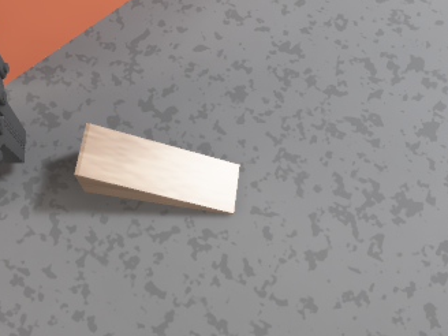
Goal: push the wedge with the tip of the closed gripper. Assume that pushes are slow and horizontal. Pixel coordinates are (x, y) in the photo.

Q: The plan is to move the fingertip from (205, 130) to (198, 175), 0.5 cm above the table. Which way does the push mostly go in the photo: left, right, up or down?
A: down

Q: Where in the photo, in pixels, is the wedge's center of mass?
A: (142, 170)

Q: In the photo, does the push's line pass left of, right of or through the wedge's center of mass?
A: Right of it

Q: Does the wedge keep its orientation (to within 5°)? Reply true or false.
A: false
